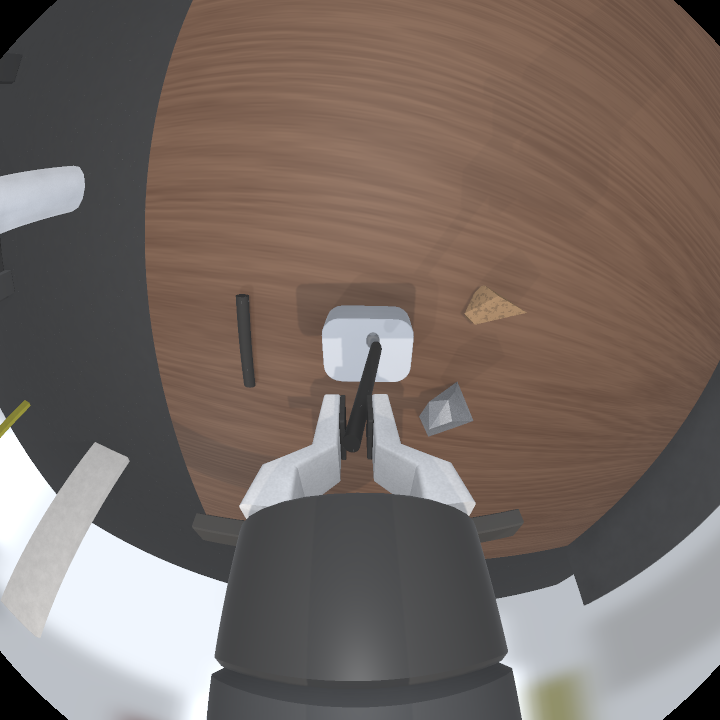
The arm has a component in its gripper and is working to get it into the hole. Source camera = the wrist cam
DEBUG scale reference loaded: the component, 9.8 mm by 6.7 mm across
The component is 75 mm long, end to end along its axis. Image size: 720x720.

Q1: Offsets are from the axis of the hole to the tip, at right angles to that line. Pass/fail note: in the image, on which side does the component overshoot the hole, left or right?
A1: Right
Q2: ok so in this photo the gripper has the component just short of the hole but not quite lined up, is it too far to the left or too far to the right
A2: too far to the right
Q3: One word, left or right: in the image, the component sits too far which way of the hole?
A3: right
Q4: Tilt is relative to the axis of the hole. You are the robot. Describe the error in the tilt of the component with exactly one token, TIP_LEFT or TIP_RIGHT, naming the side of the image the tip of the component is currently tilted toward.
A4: TIP_RIGHT
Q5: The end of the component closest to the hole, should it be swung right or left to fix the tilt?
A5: It should be swung left.
